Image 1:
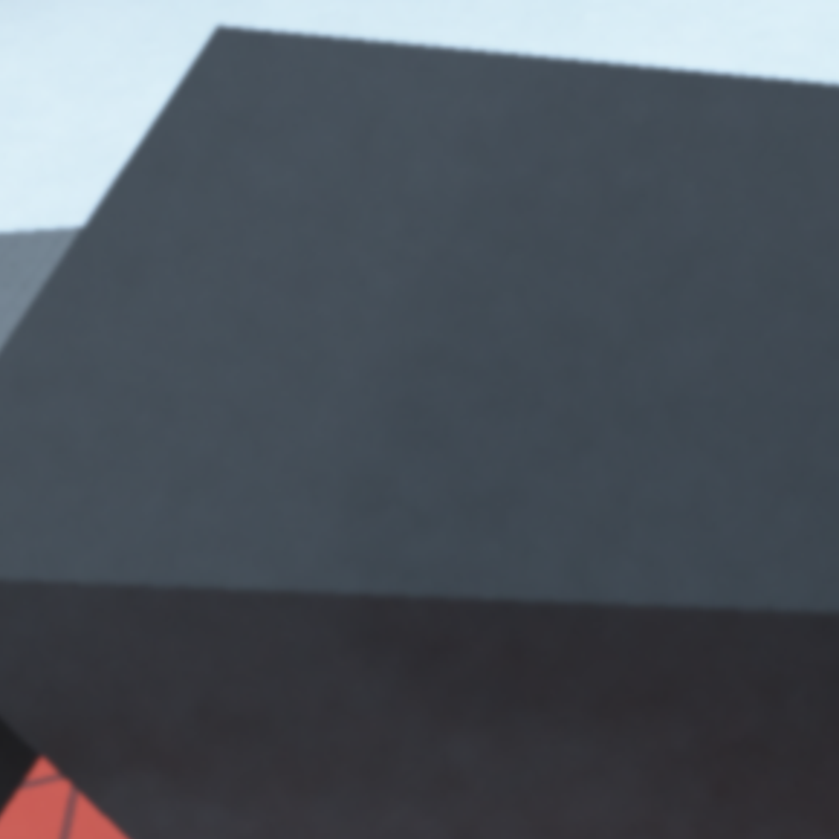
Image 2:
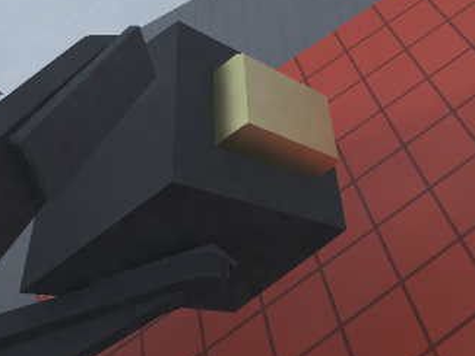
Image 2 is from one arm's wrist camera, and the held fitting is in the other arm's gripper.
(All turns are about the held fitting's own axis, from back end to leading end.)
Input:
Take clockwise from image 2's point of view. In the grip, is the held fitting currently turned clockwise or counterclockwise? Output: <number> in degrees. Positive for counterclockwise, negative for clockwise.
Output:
7
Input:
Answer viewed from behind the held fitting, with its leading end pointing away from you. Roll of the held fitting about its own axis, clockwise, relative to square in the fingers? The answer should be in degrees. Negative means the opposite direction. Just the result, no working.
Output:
7
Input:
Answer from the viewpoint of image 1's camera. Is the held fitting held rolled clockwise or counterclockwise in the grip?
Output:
Clockwise
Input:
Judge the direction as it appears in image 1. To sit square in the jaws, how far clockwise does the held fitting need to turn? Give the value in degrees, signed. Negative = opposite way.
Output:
-7
